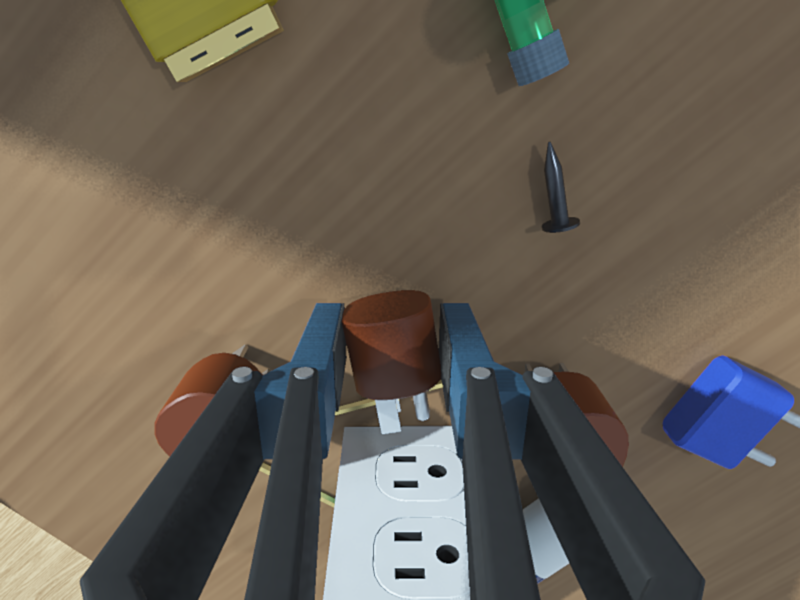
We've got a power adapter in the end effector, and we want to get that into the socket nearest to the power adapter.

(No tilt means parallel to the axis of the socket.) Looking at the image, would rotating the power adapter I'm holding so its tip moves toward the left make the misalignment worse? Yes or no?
No
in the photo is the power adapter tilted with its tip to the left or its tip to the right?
right
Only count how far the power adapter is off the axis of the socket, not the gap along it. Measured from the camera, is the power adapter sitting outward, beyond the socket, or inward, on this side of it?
Outward
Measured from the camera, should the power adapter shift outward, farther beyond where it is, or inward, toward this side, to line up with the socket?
Inward
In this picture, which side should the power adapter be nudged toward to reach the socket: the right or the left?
It should be nudged toward the right.
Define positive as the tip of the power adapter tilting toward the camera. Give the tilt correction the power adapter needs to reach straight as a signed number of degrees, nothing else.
-5
